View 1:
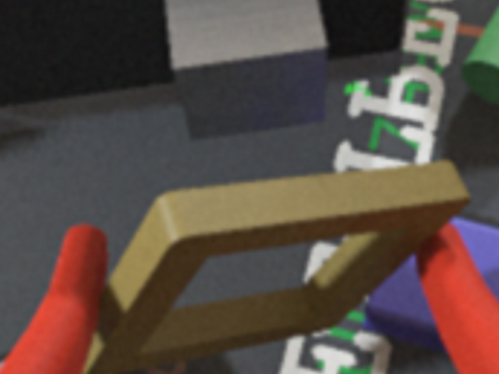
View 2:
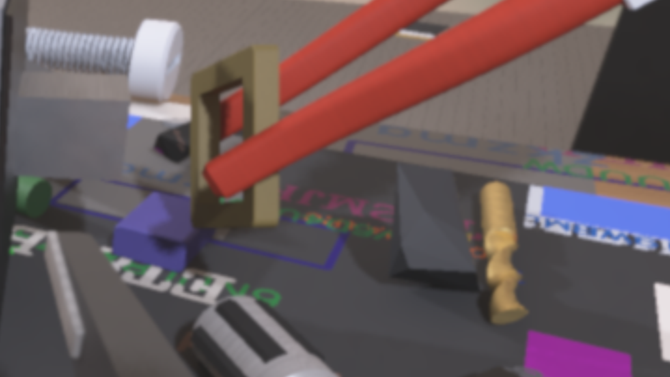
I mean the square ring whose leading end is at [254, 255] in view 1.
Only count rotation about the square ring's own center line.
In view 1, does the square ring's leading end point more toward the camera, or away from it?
away
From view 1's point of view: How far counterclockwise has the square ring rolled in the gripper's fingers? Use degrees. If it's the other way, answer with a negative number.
-22
